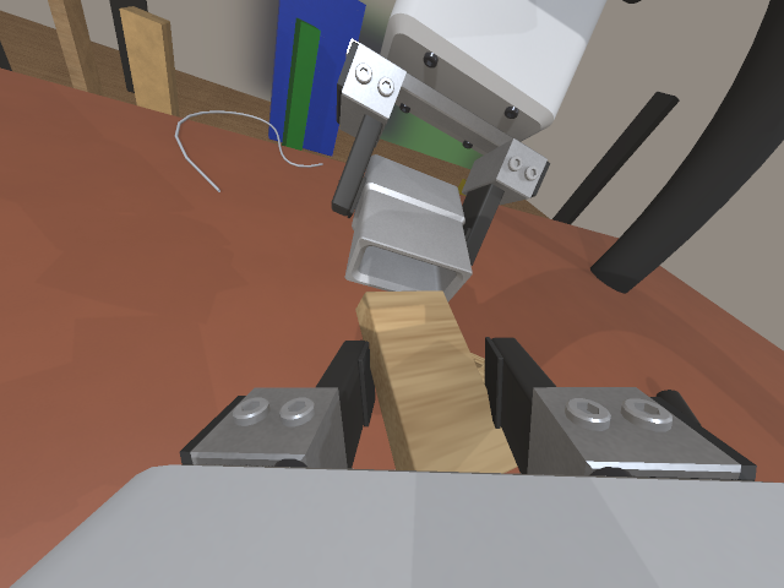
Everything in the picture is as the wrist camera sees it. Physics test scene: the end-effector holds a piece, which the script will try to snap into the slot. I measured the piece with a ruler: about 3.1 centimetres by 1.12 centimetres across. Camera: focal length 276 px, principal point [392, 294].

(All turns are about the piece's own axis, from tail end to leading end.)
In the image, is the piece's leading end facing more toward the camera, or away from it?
away
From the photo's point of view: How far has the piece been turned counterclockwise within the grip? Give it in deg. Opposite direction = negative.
-30
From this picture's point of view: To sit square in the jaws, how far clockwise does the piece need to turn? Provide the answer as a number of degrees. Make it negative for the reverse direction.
-30
